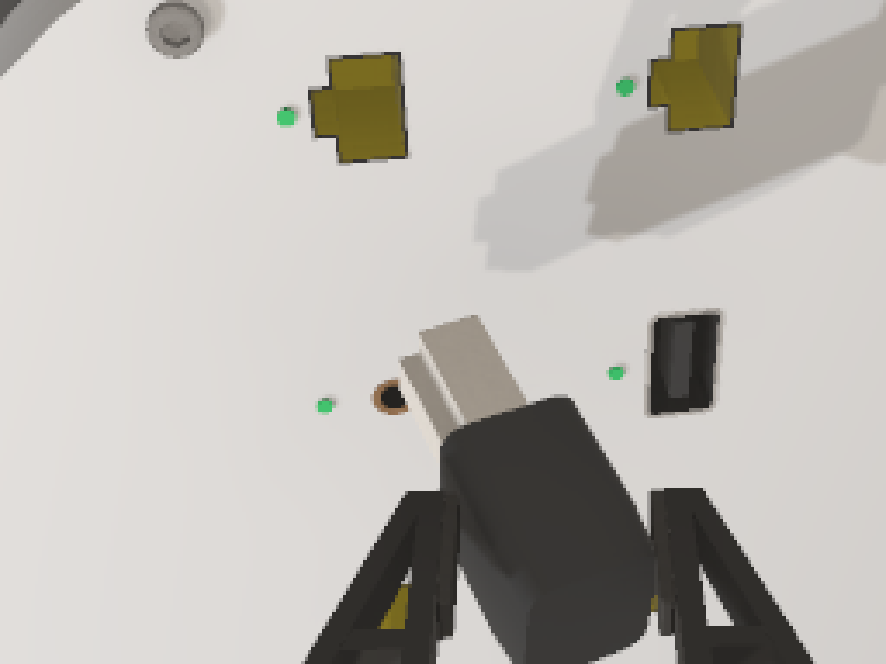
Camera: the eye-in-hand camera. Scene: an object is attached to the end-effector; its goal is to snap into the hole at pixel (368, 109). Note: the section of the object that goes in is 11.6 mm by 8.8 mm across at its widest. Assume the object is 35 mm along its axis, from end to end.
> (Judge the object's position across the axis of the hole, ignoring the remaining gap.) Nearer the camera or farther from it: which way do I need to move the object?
Nearer the camera.
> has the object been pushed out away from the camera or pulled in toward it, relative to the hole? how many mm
pushed out away from the camera, 24.2 mm
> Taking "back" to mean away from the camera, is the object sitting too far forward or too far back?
too far back
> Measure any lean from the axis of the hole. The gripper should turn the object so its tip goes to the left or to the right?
So the tip goes to the right.
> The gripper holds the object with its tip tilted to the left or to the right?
The tip is tilted to the left.
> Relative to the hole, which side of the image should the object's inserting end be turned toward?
Right
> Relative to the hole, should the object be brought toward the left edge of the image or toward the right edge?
It should be brought toward the left edge.
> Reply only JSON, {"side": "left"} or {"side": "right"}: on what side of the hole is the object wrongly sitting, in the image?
{"side": "right"}
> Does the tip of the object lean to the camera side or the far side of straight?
It leans to the camera side, by 11°.
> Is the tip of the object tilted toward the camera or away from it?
toward
